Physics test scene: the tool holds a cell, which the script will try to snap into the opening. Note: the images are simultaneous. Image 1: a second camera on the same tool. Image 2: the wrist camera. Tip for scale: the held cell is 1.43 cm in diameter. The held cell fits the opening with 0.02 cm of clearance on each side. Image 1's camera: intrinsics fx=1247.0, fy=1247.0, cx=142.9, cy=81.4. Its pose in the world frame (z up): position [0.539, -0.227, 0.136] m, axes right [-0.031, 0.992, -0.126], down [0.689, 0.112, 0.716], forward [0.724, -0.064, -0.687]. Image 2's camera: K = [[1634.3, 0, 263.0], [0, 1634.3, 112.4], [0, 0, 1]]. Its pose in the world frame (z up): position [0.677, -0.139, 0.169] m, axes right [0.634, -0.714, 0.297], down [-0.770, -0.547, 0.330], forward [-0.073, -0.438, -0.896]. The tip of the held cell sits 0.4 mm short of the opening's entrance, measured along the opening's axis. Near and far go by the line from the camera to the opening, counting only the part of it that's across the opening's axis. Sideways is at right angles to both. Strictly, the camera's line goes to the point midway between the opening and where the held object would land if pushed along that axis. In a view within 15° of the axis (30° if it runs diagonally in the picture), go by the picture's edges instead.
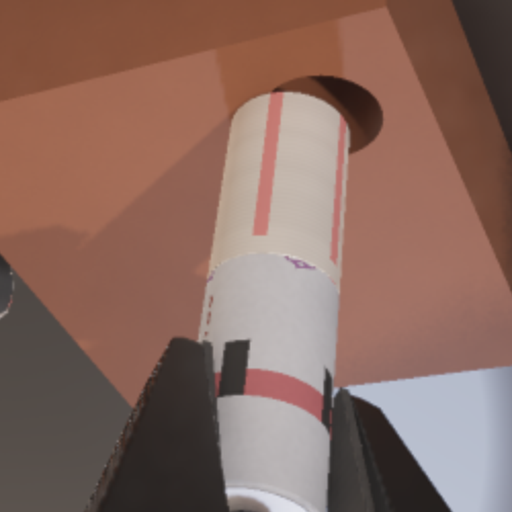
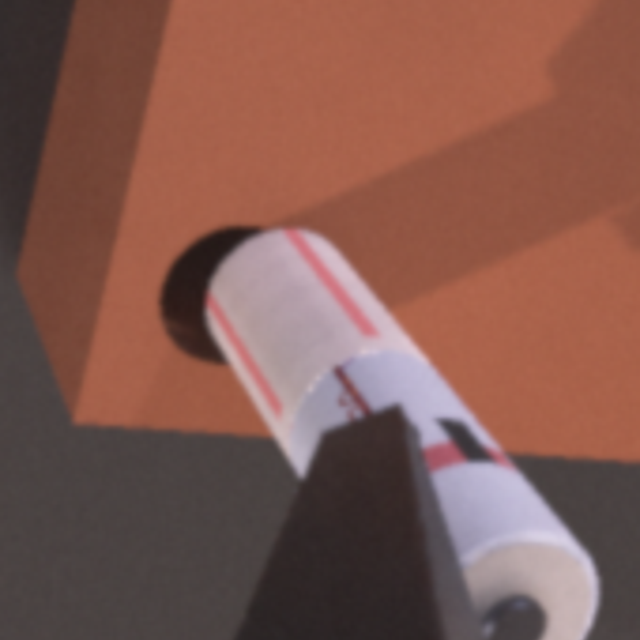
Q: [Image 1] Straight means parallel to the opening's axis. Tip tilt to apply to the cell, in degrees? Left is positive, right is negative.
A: +2.0°

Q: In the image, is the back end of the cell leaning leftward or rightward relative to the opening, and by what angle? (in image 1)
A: Leftward, 2.0°

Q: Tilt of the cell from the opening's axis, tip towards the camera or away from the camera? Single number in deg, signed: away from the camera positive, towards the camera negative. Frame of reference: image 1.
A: +0.8

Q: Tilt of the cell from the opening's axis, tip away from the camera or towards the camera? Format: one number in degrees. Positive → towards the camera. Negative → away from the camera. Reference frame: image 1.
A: -0.8

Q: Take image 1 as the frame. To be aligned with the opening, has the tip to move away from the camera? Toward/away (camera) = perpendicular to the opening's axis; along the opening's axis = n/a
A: no
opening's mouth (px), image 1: [321, 118]
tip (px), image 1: [289, 131]
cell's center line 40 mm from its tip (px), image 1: [257, 426]
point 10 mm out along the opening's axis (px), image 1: [318, 182]
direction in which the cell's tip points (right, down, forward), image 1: [0.16, -0.70, 0.69]
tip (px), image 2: [277, 295]
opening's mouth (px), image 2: [233, 295]
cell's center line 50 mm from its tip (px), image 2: [508, 622]
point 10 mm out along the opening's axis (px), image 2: [264, 343]
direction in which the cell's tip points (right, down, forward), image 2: [-0.32, -0.36, 0.88]
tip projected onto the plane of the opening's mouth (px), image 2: [275, 293]
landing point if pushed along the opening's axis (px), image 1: [290, 128]
